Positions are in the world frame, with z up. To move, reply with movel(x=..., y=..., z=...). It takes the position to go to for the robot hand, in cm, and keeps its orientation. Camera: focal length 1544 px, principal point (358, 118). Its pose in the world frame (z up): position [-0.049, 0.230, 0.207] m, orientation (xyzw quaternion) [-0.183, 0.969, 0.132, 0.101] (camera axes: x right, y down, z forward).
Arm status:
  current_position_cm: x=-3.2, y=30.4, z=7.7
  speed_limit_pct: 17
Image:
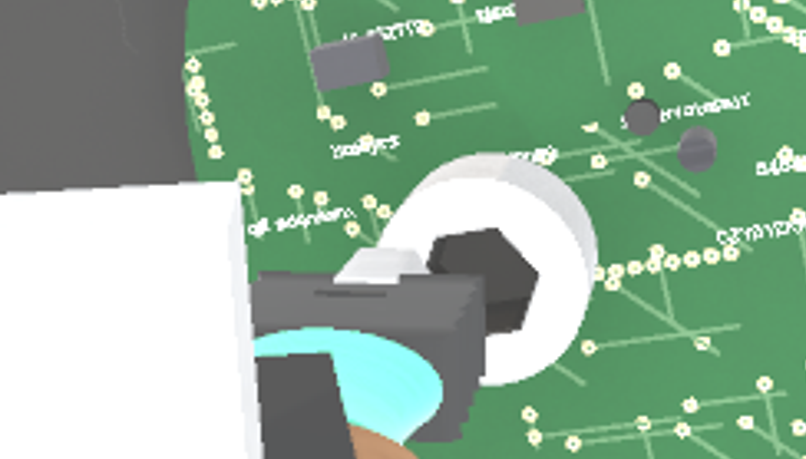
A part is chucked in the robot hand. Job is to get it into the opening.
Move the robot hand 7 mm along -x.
movel(x=-3.9, y=30.4, z=7.7)
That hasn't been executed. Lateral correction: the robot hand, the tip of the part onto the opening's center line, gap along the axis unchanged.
movel(x=-4.2, y=29.8, z=7.7)
